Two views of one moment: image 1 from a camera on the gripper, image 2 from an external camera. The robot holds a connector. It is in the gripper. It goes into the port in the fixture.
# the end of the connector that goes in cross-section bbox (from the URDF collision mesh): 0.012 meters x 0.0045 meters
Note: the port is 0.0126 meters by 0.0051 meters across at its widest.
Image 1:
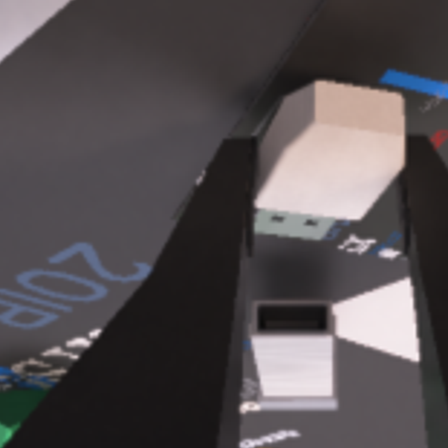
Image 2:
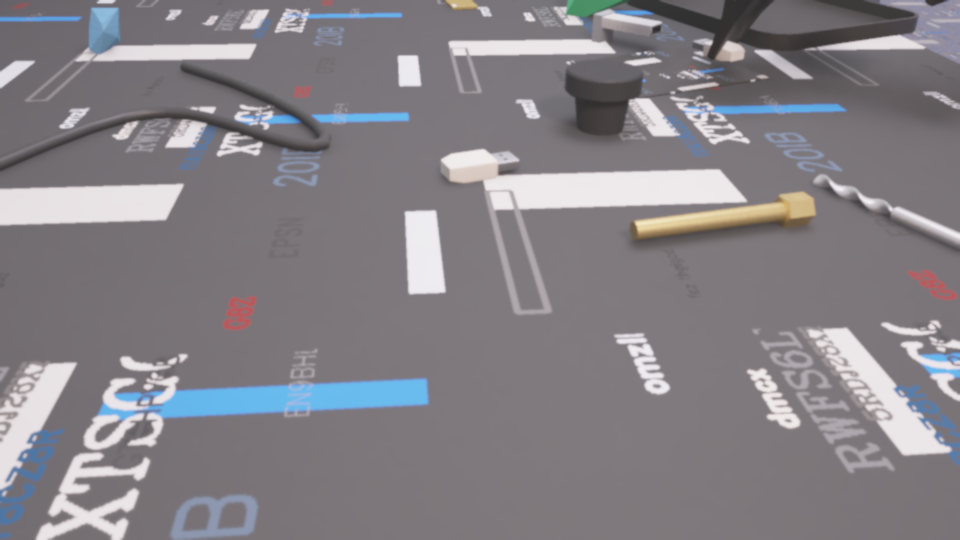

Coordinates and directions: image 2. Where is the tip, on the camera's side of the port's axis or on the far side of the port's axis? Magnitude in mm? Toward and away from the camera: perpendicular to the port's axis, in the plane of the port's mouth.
1 mm to the far side
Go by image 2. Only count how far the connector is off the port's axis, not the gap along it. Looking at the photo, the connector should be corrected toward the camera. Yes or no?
Yes
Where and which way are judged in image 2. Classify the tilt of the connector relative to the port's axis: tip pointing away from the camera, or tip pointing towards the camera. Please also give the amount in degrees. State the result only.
17.5° away
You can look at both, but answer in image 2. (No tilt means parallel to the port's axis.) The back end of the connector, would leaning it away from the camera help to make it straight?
Yes
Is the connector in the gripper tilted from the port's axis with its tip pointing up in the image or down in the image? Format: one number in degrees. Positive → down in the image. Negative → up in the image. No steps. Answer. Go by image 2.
-4.9
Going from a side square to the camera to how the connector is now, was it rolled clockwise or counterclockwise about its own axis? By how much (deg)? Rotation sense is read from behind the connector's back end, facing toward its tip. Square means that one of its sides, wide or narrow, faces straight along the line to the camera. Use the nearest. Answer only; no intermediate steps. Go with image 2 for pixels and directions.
19.4° counterclockwise
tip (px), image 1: (284, 223)
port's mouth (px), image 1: (291, 318)
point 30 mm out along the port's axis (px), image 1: (285, 252)
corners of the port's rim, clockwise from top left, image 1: (257, 305), (326, 304), (326, 331), (257, 331)
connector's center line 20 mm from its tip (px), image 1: (324, 162)
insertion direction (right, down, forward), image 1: [0.02, 0.50, 0.87]
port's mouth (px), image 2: (656, 29)
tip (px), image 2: (698, 43)
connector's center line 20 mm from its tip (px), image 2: (720, 50)
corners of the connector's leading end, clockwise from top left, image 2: (692, 40), (705, 38), (704, 45), (691, 47)
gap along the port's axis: 32 mm
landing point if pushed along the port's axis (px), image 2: (656, 35)
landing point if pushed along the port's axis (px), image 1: (290, 297)
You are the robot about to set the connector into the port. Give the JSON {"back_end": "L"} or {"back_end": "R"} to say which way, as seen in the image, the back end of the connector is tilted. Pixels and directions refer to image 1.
{"back_end": "R"}
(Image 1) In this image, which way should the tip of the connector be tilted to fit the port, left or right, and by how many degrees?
Right, 18.1 degrees
